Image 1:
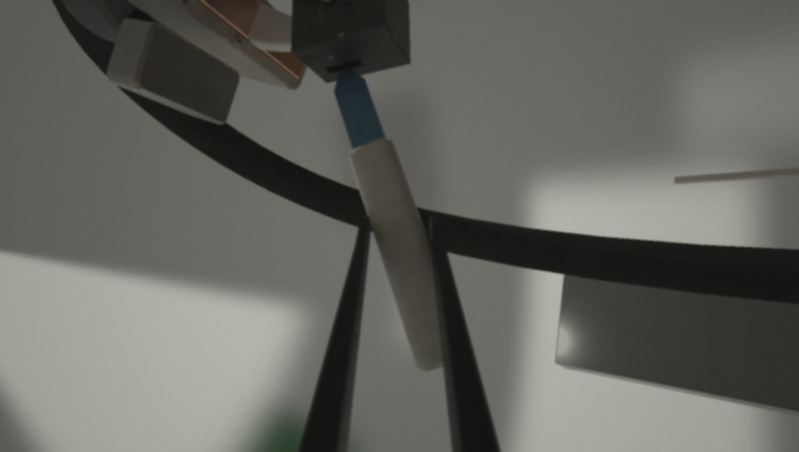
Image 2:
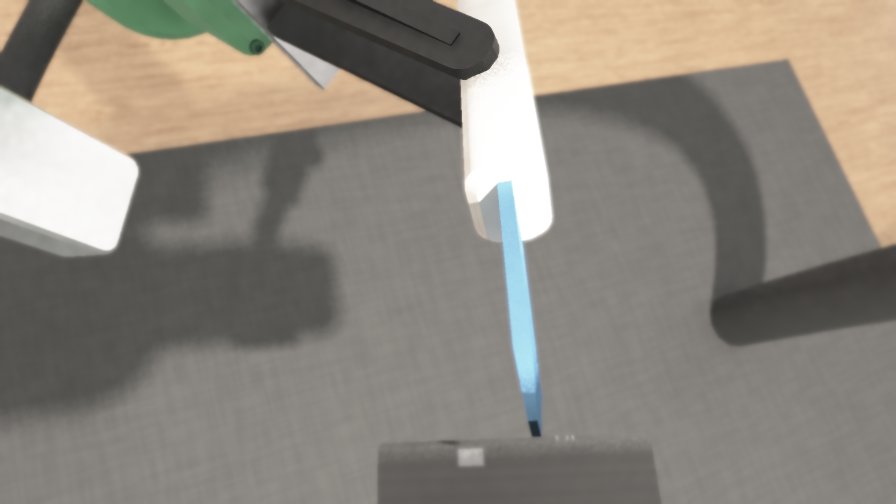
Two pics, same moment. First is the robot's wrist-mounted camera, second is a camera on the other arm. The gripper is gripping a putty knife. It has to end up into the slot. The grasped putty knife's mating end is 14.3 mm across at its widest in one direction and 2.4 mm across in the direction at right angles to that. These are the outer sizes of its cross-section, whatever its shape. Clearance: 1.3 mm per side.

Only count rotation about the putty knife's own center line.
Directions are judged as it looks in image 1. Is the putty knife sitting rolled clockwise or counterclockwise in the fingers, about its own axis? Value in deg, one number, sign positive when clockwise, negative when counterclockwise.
-11
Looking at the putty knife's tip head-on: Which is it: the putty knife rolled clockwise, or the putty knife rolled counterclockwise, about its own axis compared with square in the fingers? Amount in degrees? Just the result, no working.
Clockwise, 11 degrees
